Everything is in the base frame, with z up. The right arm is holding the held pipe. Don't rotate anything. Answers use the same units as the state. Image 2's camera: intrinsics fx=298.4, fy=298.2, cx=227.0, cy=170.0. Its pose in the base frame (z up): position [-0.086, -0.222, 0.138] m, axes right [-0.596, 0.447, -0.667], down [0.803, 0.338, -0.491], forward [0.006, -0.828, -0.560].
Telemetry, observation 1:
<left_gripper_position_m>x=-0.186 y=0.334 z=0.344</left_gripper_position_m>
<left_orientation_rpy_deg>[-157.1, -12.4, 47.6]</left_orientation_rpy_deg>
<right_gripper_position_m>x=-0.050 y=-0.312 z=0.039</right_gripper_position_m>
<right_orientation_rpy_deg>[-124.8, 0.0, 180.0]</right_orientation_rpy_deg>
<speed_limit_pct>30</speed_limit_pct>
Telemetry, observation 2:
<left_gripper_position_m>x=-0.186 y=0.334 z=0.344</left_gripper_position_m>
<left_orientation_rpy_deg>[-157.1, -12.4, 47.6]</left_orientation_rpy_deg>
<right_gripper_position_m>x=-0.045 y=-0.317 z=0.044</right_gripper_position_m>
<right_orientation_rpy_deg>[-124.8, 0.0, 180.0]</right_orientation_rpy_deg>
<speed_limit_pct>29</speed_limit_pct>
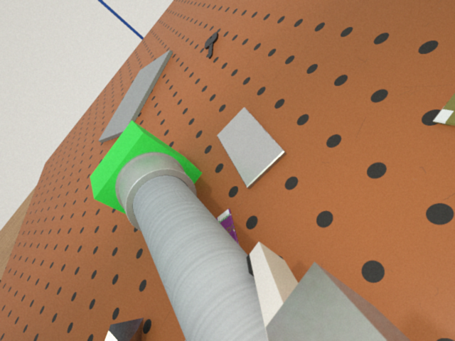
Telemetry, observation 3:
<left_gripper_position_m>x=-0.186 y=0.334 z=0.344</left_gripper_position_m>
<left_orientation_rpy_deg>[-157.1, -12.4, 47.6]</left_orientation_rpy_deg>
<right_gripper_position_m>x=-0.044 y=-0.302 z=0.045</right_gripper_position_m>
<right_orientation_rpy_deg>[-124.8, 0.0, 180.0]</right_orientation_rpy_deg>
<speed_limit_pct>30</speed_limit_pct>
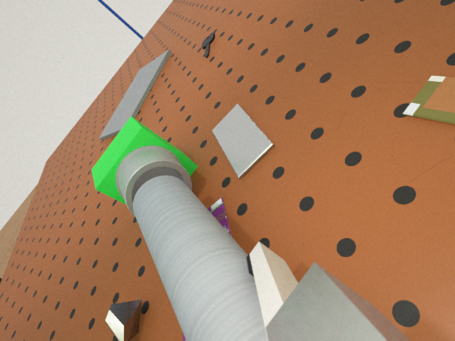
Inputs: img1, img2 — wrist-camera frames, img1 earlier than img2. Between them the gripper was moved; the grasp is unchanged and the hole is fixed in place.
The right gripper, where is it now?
x=-0.044 y=-0.302 z=0.045
